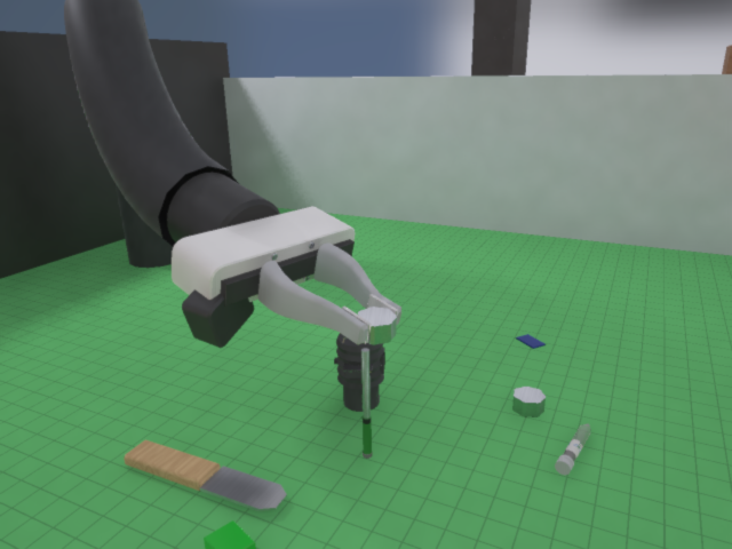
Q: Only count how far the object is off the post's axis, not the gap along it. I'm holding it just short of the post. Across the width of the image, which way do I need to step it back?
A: To the left.
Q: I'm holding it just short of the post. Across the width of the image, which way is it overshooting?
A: To the right.
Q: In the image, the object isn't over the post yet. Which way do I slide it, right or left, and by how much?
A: Left, 7.1 mm
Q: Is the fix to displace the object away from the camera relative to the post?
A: Yes
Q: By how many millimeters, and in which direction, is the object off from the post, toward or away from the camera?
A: 6.0 mm toward the camera
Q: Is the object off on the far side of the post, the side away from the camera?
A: No
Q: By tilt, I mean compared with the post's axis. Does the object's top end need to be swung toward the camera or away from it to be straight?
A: The top end needs to be swung away from the camera.
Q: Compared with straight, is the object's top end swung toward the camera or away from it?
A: The top end is swung toward the camera.
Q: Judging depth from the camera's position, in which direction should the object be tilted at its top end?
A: Away from the camera's position
